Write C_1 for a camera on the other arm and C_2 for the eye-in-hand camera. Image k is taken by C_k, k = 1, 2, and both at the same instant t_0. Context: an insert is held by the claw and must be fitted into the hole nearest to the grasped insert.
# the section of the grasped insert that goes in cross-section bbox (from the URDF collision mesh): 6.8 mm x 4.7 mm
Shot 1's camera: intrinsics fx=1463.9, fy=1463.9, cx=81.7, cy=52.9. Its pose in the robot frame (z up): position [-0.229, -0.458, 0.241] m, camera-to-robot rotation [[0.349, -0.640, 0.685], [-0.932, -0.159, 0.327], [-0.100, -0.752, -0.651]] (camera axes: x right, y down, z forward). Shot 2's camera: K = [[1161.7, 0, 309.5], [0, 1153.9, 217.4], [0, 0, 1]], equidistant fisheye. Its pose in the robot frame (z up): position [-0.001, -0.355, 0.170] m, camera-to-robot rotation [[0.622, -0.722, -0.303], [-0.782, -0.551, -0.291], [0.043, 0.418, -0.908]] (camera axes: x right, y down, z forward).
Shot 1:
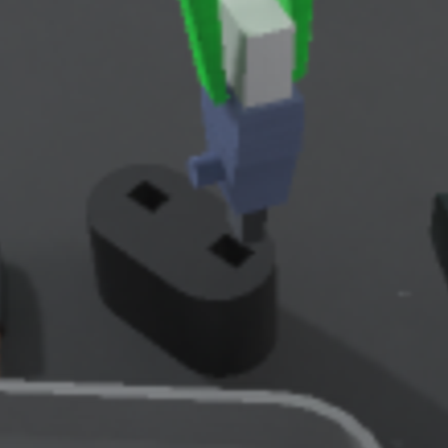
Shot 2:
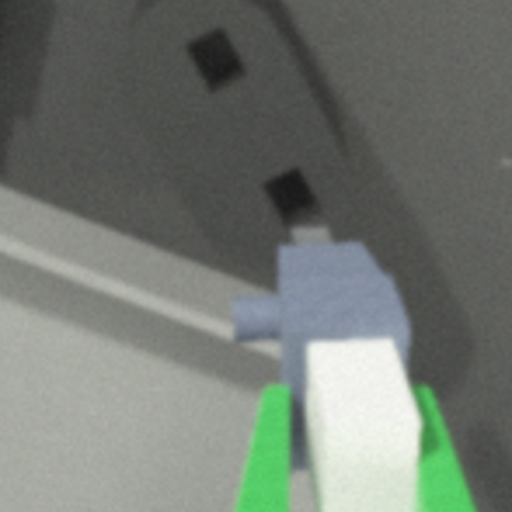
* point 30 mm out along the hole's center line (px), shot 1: (225, 140)
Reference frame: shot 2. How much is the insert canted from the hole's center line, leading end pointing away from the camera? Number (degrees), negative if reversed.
1.1
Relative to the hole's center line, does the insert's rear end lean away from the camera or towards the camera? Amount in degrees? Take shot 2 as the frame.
1.1 deg towards
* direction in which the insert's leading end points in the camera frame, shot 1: [0.05, 0.78, 0.62]
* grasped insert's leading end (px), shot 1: (246, 231)
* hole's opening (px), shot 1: (230, 250)
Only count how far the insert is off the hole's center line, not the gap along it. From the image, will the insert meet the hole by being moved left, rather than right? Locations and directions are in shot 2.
Yes
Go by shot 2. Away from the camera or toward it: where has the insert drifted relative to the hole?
Away from it
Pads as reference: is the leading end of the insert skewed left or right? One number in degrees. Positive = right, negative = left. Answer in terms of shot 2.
-5.6
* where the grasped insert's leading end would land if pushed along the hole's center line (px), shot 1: (247, 261)
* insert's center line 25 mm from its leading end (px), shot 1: (250, 132)
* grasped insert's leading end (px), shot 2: (309, 250)
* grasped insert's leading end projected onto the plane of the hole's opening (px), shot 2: (306, 222)
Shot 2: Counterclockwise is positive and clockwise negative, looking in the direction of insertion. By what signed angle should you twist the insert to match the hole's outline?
+26.5°
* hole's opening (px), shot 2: (292, 197)
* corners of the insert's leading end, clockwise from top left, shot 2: (291, 227), (327, 226), (326, 272), (291, 273)
